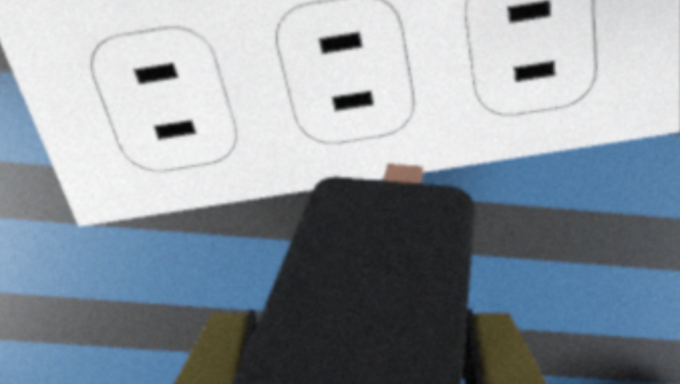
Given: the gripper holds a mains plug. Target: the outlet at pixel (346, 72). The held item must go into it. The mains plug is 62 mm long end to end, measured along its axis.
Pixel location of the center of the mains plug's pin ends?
(404, 197)

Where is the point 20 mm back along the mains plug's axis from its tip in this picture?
(389, 264)

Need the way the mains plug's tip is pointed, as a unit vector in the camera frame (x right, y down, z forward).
[0.12, -0.49, 0.86]

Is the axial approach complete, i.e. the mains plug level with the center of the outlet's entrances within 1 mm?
No

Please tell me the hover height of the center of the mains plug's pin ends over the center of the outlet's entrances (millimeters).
27.7

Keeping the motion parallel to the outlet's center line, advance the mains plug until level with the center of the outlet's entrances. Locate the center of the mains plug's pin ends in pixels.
(398, 126)

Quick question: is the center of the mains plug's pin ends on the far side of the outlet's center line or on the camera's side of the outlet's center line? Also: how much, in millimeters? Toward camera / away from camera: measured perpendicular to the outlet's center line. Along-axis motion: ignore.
12.2 mm to the far side

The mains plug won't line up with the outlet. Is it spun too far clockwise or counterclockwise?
It's spun 11° too far clockwise.

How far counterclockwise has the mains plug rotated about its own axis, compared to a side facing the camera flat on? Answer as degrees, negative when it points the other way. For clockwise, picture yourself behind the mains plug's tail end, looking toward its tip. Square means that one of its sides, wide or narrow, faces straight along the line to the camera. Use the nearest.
9

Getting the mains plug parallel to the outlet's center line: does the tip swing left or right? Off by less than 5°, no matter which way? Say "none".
Left

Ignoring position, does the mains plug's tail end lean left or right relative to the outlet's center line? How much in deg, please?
9° left
